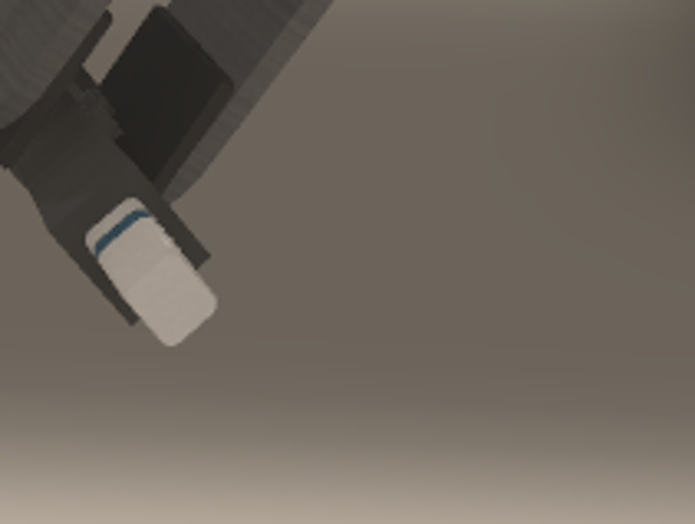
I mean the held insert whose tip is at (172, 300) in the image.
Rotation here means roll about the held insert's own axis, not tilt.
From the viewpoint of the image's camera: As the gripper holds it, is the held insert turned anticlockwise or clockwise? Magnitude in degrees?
clockwise, 19 degrees
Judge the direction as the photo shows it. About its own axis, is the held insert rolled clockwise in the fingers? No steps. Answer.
yes
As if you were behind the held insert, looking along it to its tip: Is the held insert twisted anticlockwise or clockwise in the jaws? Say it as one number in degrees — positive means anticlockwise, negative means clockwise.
19
